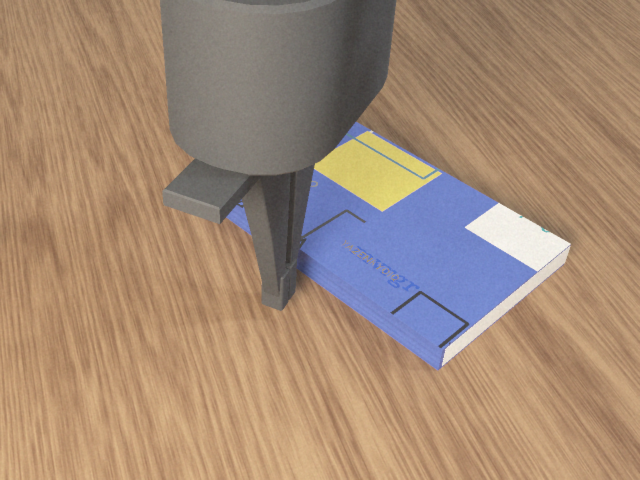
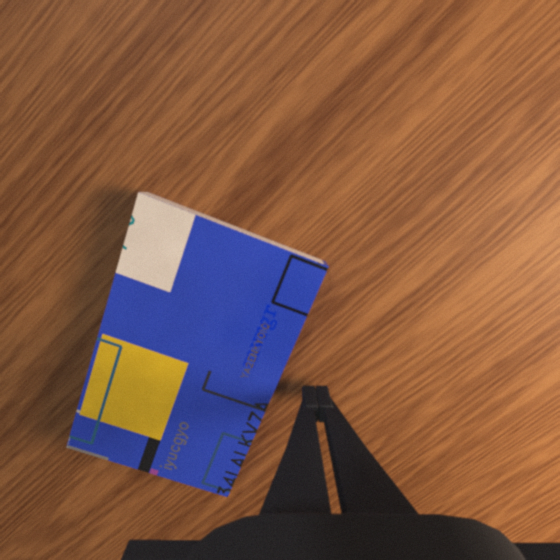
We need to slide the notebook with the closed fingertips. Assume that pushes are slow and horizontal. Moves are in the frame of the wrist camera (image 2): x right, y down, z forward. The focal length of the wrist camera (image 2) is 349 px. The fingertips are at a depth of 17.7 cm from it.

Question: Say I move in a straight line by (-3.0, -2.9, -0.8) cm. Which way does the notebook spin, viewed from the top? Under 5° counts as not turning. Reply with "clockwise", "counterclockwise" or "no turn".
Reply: counterclockwise
